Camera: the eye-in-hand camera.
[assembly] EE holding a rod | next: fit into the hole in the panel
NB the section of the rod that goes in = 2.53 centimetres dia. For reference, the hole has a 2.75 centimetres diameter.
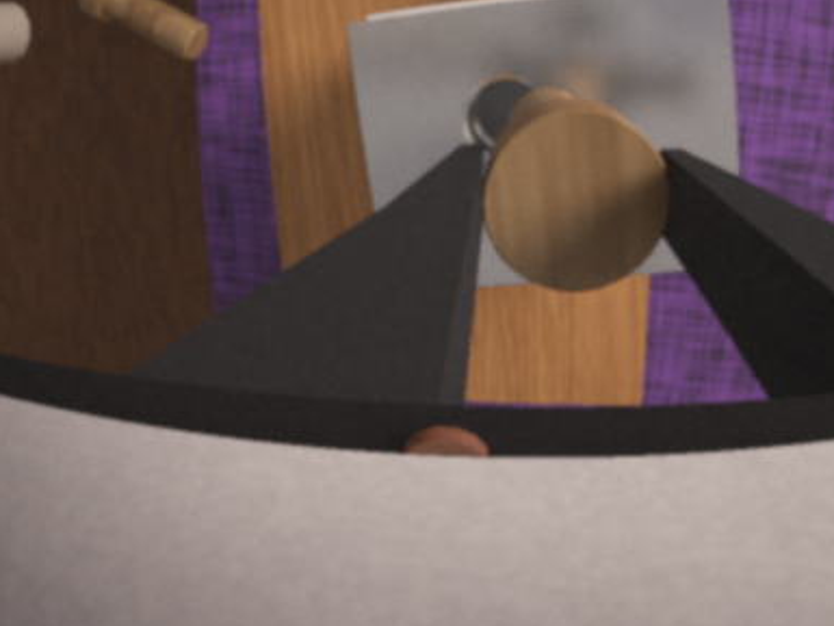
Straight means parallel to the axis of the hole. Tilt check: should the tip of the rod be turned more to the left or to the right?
right

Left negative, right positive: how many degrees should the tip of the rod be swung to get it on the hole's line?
6°

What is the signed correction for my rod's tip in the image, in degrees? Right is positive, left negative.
6°

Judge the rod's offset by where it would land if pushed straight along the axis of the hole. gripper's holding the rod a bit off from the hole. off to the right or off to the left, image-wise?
to the right

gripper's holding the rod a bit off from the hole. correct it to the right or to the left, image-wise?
to the left
